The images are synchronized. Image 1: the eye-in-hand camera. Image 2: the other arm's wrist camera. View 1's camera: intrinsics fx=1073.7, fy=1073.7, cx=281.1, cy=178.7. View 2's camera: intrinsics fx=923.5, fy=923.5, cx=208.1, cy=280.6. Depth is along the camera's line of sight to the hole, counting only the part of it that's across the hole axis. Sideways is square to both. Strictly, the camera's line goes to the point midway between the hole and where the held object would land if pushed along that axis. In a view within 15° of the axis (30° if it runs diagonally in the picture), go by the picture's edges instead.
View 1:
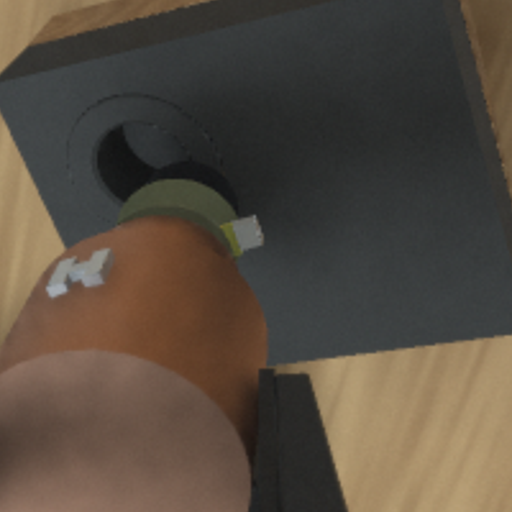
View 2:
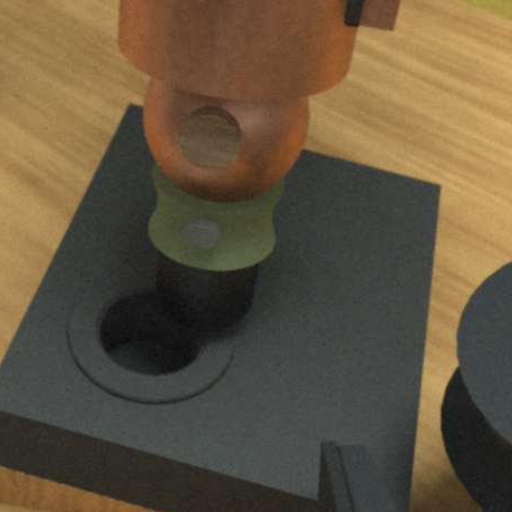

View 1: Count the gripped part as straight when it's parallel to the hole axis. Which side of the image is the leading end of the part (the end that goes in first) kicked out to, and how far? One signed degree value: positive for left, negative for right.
4°
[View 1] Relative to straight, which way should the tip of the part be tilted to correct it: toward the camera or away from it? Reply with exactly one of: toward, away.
toward
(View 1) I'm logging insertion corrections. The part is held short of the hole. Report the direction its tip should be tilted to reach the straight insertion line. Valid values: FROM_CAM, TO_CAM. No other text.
TO_CAM
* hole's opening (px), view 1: [143, 170]
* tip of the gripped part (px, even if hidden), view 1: [190, 200]
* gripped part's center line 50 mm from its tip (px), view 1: [150, 326]
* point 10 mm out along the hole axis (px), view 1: [127, 194]
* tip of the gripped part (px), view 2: [203, 303]
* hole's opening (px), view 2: [152, 329]
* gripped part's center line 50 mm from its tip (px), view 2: [231, 71]
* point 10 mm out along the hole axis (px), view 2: [157, 296]
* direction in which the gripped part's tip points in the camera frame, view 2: [-0.10, 0.79, 0.60]
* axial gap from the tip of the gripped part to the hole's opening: 1.8 mm
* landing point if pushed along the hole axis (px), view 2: [201, 309]
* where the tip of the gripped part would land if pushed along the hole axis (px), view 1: [193, 196]
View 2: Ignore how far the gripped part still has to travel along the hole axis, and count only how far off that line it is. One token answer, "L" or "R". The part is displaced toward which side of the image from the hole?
R
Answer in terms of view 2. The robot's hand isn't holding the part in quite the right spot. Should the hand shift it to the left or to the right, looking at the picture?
It should shift it to the left.
